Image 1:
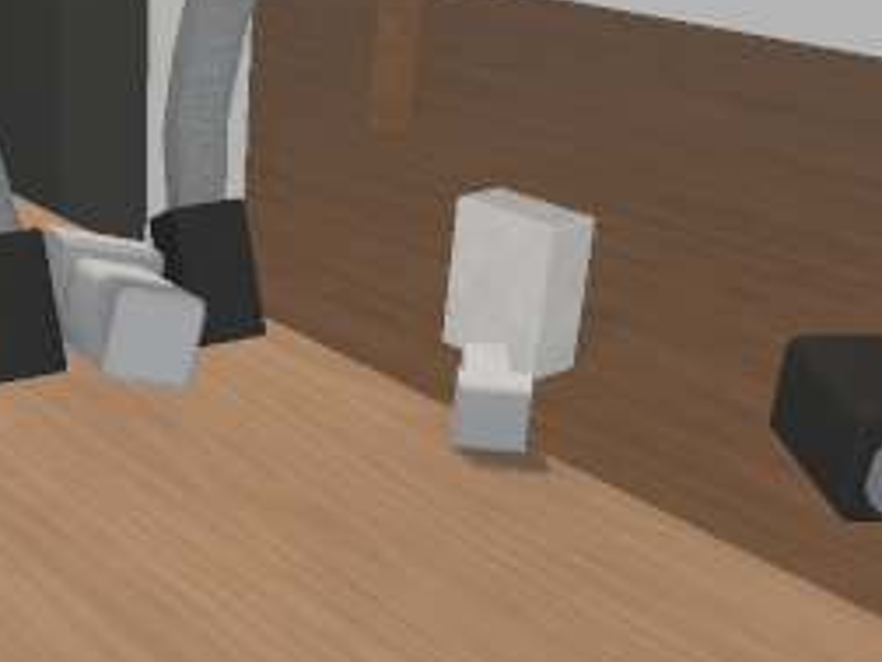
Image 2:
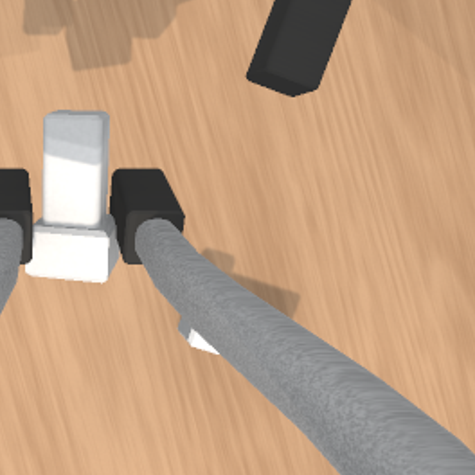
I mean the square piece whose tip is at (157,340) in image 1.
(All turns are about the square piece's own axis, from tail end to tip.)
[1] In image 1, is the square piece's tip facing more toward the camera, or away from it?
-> toward
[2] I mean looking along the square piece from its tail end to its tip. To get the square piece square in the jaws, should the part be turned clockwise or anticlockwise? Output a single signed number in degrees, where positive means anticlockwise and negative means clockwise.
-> -18
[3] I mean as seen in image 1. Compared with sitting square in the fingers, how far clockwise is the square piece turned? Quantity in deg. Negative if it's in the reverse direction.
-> 18
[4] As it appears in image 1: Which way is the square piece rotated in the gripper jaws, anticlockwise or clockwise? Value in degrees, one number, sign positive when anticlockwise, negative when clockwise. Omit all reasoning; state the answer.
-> -18
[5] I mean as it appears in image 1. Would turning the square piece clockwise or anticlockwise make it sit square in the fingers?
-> anticlockwise
